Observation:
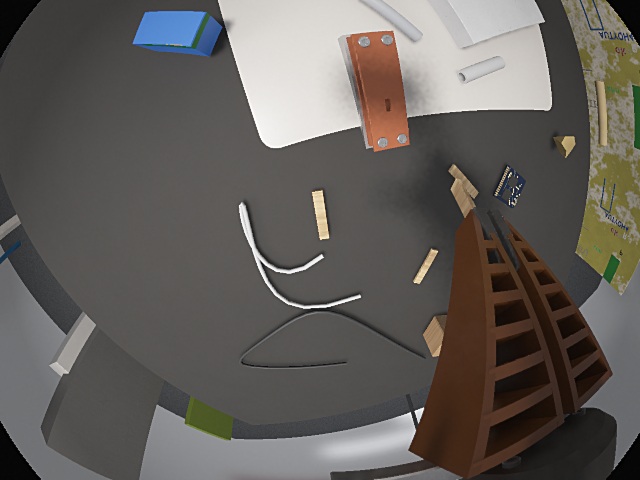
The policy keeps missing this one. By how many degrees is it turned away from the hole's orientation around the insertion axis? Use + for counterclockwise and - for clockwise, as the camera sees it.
-14.5°
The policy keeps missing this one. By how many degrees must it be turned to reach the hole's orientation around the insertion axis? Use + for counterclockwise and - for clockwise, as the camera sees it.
14.5°
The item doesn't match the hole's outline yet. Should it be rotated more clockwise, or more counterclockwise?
It should be rotated more counterclockwise.
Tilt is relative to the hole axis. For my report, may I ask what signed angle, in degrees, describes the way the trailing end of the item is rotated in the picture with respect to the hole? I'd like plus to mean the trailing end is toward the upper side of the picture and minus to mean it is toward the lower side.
-14.6°
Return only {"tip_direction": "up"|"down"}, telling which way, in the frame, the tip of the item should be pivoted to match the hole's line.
{"tip_direction": "down"}
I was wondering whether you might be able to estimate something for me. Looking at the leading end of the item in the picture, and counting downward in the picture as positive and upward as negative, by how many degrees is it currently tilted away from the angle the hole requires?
-14.6°
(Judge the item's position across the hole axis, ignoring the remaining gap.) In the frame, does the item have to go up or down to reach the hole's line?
It has to go up in the frame.
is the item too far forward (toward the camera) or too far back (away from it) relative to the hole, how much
too far back, 28.2 mm
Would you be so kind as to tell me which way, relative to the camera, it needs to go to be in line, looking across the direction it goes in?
Toward the camera
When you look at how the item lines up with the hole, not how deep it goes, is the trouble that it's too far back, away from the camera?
Yes
